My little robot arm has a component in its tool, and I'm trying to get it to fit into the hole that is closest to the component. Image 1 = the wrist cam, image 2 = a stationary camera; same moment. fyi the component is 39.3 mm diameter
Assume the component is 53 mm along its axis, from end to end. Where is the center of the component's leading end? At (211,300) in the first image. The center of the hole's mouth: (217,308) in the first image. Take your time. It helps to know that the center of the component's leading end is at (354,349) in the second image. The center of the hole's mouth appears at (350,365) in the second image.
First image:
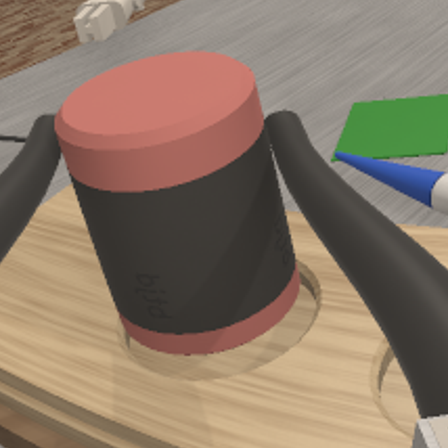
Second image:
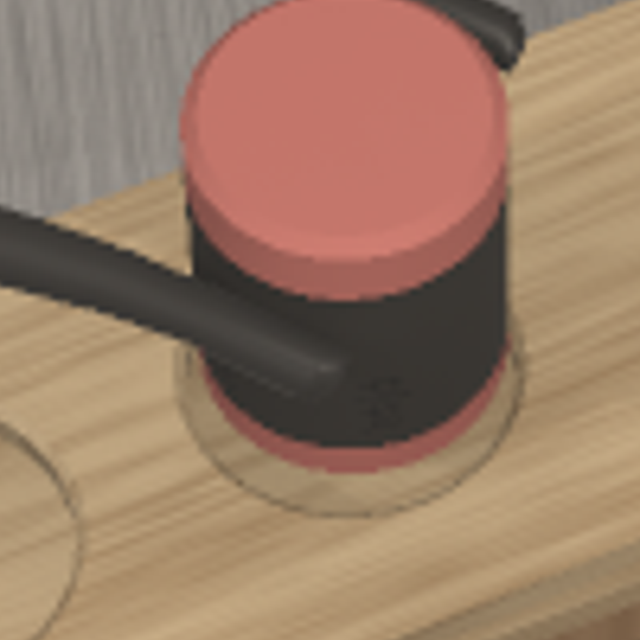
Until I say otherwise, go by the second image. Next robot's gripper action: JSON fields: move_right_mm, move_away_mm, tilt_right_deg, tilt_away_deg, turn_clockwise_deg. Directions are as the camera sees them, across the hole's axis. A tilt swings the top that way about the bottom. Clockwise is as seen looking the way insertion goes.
{"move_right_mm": -0.6, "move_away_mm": -0.7, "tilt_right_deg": 0, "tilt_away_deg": 0, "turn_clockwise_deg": 0}
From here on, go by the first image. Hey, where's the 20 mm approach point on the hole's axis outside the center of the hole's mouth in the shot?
(197,239)
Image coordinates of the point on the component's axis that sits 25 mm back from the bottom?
(184,210)
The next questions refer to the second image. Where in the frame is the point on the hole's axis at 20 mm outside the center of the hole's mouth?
(346,281)
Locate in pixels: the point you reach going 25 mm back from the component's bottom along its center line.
(349,242)
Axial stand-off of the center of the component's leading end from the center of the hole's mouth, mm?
3 mm
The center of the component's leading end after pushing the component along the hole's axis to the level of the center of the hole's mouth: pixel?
(354,360)
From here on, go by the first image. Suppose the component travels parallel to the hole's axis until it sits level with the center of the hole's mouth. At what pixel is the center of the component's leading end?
(213,309)
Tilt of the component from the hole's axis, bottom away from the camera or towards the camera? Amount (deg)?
0°
